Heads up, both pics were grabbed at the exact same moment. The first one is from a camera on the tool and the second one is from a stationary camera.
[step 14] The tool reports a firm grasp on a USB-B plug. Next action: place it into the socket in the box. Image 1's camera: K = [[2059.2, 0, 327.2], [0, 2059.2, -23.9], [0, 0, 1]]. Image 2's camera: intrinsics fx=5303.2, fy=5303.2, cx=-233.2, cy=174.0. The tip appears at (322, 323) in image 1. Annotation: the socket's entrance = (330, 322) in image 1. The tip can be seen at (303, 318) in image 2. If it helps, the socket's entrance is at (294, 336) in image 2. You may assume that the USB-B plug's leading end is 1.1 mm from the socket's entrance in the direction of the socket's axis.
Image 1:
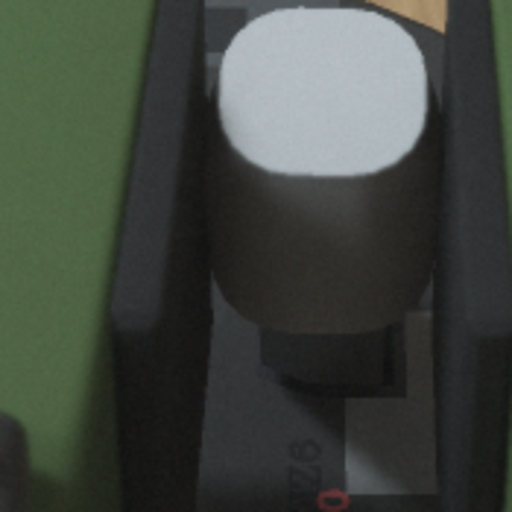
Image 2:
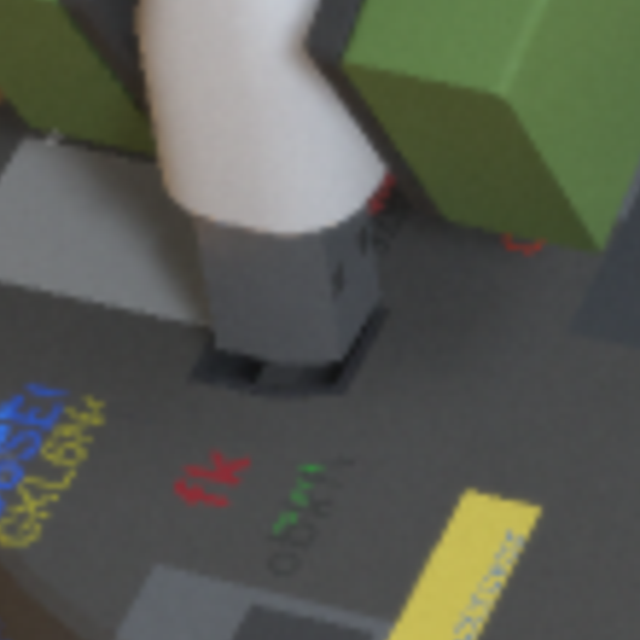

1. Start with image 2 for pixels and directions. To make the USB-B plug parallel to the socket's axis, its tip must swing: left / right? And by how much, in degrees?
1 deg right
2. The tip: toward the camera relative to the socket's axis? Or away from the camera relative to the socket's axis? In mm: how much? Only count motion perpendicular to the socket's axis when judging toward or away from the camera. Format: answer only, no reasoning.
0 mm
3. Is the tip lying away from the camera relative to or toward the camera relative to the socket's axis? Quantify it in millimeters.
0 mm
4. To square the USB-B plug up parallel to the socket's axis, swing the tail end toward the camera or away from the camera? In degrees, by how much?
1 deg toward
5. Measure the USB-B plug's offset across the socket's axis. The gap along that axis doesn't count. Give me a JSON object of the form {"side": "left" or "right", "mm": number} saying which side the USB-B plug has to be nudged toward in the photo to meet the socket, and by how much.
{"side": "left", "mm": 1}
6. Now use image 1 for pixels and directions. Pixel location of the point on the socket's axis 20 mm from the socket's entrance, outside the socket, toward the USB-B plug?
(331, 170)
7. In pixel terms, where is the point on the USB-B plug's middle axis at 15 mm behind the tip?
(322, 218)
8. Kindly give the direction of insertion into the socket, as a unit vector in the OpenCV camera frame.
[0.00, 0.55, 0.84]
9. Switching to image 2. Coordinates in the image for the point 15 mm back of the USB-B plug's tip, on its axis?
(273, 125)
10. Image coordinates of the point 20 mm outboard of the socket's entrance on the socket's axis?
(251, 84)
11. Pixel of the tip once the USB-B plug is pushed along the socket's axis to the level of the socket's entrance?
(305, 331)
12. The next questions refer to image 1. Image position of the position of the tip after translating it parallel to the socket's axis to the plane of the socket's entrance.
(322, 330)
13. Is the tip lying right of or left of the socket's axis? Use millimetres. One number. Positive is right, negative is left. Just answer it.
0
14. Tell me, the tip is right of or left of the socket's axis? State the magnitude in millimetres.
0 mm
